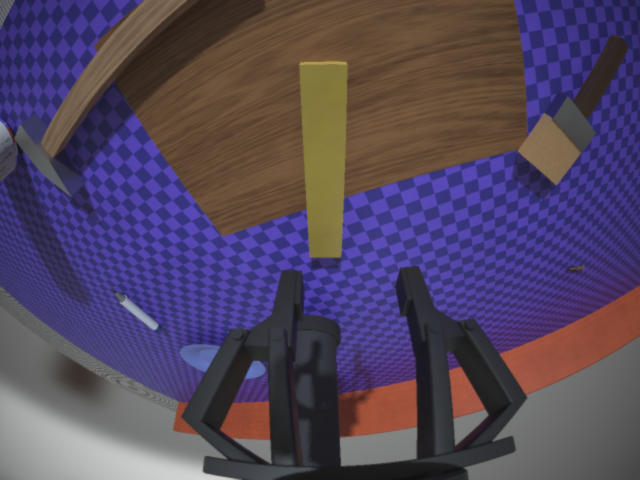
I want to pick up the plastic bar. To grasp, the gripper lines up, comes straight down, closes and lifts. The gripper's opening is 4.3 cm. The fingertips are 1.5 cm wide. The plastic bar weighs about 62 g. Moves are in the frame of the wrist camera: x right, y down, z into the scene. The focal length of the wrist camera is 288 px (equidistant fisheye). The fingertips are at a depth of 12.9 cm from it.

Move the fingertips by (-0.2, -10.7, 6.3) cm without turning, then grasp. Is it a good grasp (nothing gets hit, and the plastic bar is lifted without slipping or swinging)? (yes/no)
no

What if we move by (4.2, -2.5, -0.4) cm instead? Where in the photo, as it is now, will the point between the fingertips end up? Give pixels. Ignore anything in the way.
(440, 225)

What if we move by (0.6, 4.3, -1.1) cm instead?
(363, 376)

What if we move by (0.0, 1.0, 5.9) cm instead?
(341, 281)

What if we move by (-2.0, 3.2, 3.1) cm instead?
(309, 326)

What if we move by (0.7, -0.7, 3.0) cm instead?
(356, 258)

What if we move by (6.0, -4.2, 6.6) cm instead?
(424, 205)

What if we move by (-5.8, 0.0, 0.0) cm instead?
(226, 277)

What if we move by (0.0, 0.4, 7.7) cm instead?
(340, 270)
